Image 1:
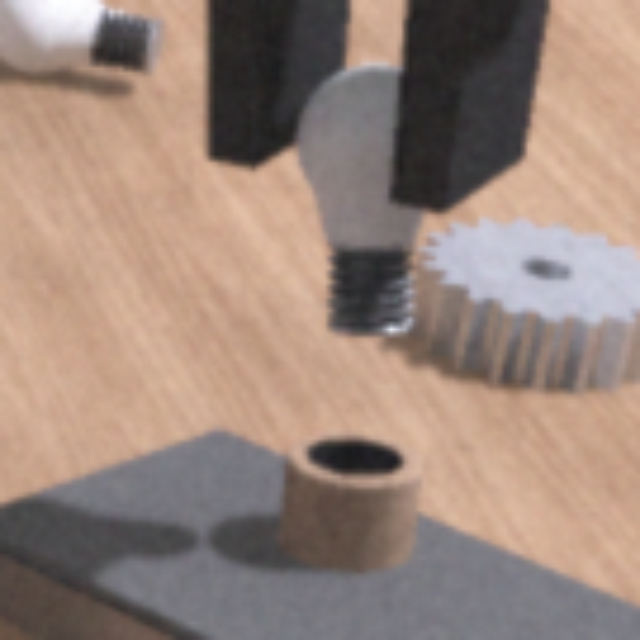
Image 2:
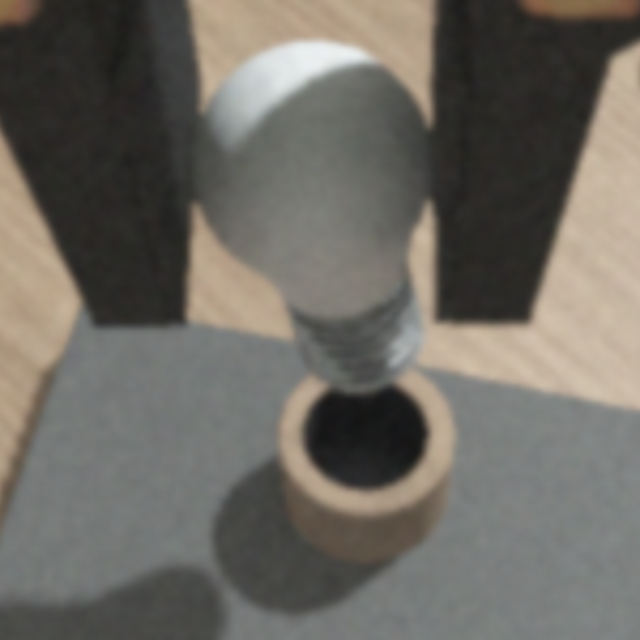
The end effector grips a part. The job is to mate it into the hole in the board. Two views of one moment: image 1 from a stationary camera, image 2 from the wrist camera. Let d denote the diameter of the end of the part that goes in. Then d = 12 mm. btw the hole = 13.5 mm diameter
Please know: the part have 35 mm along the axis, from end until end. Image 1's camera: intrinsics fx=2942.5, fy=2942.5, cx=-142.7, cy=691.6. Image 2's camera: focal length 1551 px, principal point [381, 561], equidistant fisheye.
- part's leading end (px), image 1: [369, 328]
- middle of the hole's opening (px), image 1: [355, 457]
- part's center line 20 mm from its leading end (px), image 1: [372, 178]
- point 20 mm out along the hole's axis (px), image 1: [370, 319]
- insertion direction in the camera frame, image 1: [-0.03, 0.88, 0.47]
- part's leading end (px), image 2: [363, 343]
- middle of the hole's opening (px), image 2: [365, 433]
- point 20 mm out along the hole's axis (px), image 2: [363, 336]
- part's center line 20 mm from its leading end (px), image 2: [323, 202]
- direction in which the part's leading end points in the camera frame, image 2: [0.16, 0.47, 0.87]
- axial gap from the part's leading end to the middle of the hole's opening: 18.7 mm
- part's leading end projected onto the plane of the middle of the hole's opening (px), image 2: [365, 433]
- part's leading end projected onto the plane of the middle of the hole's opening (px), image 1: [354, 457]
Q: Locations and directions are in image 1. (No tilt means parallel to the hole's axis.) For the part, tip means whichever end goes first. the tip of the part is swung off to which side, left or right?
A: right
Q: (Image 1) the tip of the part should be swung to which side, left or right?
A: left
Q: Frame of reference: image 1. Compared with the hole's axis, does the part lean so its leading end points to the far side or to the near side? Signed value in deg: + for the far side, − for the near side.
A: -10
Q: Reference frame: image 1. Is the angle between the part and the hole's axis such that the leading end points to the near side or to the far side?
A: near side
